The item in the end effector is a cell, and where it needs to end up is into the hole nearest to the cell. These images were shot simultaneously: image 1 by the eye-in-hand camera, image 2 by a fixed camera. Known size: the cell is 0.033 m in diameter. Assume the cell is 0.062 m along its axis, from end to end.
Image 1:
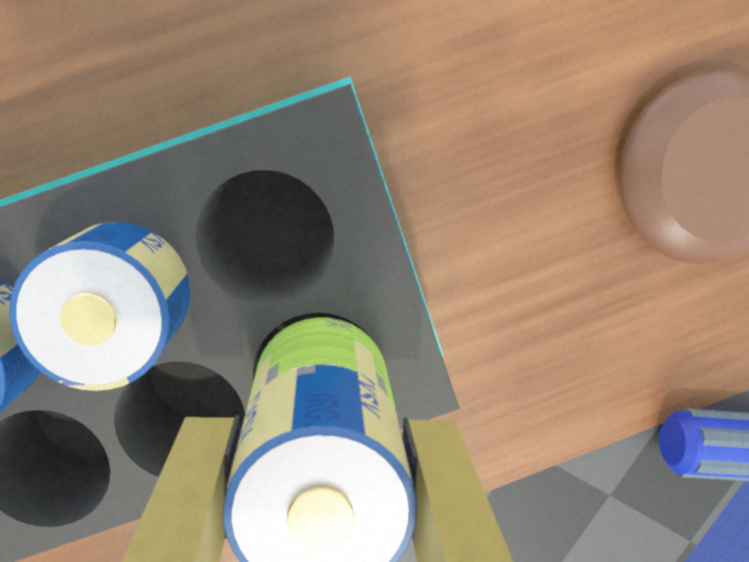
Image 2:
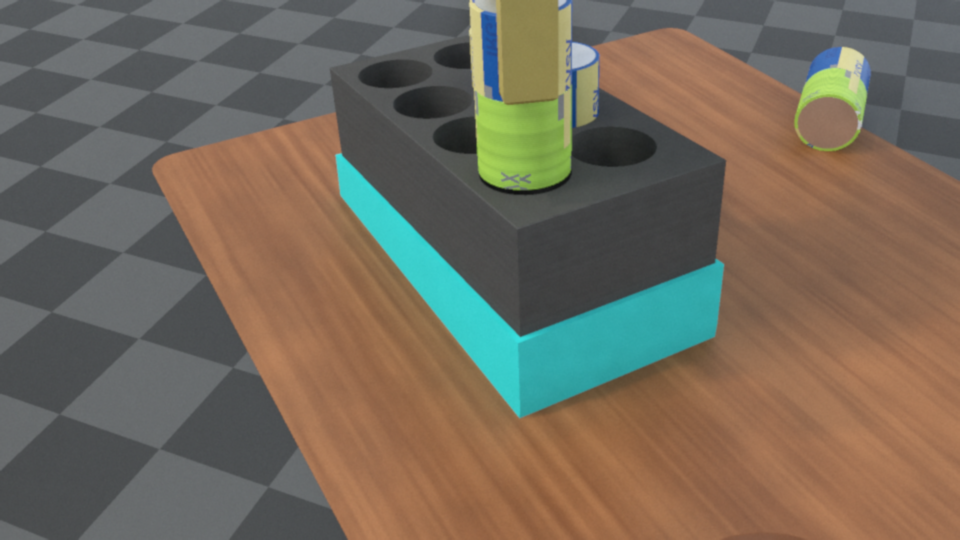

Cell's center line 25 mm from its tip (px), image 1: (321, 422)
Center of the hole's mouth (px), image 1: (318, 375)
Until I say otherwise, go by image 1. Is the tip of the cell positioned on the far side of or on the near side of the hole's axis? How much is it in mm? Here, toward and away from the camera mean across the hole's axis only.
0.4 mm to the far side
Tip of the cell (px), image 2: (524, 168)
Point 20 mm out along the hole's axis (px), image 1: (317, 407)
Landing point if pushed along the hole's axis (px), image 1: (321, 376)
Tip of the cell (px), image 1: (321, 379)
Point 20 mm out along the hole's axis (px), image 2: (524, 121)
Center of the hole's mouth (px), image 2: (525, 172)
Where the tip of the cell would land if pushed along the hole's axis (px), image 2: (524, 173)
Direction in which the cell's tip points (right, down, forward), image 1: [-0.07, -0.25, 0.97]
